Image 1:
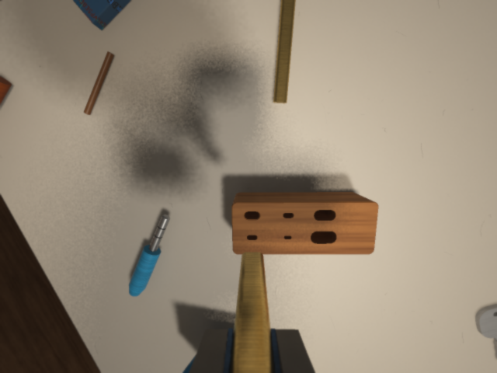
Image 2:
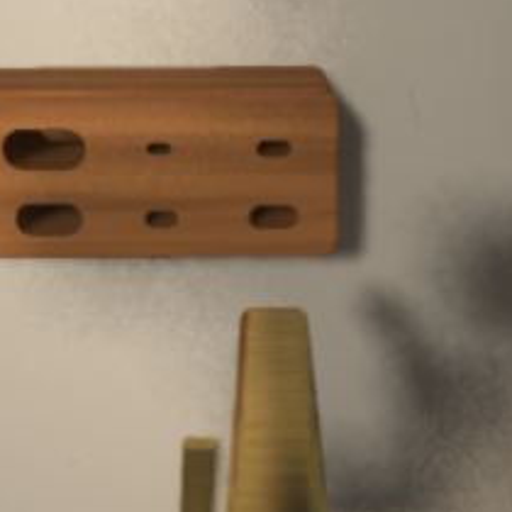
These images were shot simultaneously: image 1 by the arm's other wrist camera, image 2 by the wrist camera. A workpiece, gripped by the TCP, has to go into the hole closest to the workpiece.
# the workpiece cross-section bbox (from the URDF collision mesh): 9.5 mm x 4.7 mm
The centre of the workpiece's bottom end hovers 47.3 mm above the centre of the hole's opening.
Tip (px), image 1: [252, 256]
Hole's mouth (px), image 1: [252, 215]
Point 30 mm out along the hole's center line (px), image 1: [252, 234]
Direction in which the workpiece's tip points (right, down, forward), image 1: [0.02, -0.17, 0.99]
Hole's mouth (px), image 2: [274, 218]
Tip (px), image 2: [274, 321]
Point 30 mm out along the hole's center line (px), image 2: [274, 285]
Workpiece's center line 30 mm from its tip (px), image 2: [276, 484]
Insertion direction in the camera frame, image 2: [0.01, -0.19, 0.98]
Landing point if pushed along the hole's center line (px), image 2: [273, 203]
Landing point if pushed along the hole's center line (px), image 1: [252, 220]
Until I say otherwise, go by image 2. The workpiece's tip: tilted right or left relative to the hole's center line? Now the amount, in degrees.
Left, 0.3 degrees
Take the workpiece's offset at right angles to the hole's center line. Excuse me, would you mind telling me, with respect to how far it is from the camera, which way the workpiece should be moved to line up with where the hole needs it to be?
Farther from the camera
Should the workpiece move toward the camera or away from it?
away
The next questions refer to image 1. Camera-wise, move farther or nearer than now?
Nearer
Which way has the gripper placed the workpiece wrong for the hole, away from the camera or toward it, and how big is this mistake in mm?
Away from the camera, 3.2 mm.
